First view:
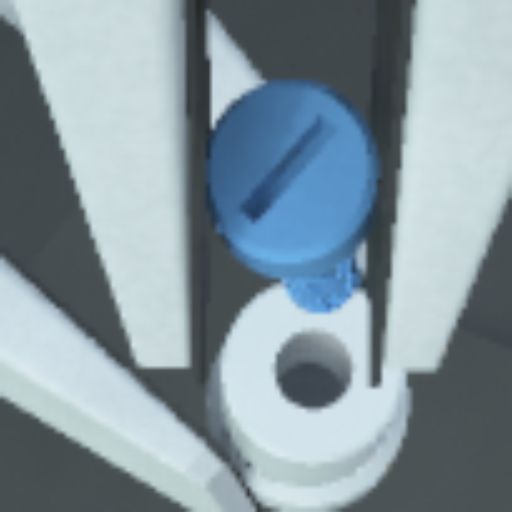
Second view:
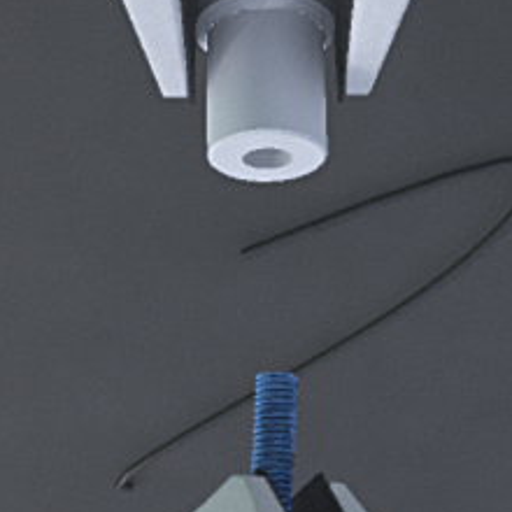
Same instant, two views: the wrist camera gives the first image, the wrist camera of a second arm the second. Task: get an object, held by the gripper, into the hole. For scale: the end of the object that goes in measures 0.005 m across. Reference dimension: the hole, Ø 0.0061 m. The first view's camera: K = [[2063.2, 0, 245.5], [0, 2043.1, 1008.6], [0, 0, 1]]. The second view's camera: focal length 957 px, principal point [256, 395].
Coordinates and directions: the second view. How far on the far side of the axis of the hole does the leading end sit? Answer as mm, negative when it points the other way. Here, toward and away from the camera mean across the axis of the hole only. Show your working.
Leading end at [277, 377], hole at [267, 158]
Gap along the axis ≈ 27.0 mm
Pushed straight in, it lands at [272, 155]
Its miss has a component of 3.7 px to the near side
Scale that way ≈ 3.49 px/mm
Offset = 3.7 / 3.49 = 1.1 mm
So: -1.1
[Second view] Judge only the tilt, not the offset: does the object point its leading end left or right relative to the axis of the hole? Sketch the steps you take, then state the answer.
Leading end at [277, 377]
10 mm back along its center line: [273, 463]
If it were straight, that would be at [278, 464]
The difference has a component of 5.7 px left
At about 8.91 px/mm, that's 5.7 / 8.91 = 0.6 mm
Its tail end leans asin(0.6 / 10) = 3° that way, so its leading end points right
So: right
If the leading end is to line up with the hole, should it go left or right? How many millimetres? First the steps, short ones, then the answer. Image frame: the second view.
Leading end at [277, 377], hole at [267, 158]
Gap along the axis ≈ 27.0 mm
Pushed straight in, it lands at [272, 155]
Its miss has a component of 5.6 px right
Scale that way ≈ 8.34 px/mm
Offset = 5.6 / 8.34 = 0.7 mm
So: 0.7 mm left
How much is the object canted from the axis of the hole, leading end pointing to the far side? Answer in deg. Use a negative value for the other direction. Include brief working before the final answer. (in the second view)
If it were straight, the object would be seen about 79° from end-on
It's seen about 74° from end-on
Its tail end leans 79 - 74 = 5° to the near side, so its leading end points to the far side
So: 5
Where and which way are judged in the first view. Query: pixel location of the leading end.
[321, 276]
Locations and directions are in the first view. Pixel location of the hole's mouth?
[313, 369]
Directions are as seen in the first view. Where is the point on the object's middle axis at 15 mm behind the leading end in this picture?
[303, 217]
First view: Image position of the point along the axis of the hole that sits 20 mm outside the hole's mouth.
[322, 317]
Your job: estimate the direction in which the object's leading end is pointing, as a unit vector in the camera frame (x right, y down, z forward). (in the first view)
[0.11, -0.12, 0.99]
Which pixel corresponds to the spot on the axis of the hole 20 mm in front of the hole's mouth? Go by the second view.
[270, 320]
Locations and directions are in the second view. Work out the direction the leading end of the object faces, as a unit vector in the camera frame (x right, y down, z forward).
[0.05, -0.97, 0.25]
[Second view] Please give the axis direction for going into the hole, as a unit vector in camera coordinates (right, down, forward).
[-0.01, -0.98, 0.17]
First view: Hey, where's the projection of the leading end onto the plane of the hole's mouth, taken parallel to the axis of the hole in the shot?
[309, 353]
